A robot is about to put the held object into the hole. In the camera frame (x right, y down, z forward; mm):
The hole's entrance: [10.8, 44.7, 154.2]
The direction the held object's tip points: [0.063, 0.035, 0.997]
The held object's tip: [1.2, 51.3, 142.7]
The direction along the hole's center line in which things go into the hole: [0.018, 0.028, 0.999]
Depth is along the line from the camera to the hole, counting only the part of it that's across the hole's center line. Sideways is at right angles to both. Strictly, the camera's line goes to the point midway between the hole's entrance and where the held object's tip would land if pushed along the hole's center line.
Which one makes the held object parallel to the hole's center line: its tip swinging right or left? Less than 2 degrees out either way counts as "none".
Left
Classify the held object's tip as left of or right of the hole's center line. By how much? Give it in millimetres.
10 mm left
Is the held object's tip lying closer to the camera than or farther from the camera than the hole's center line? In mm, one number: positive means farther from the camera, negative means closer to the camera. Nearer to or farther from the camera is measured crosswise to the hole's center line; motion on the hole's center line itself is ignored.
6
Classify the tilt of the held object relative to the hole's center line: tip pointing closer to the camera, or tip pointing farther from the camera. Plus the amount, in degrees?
0.6 degrees farther
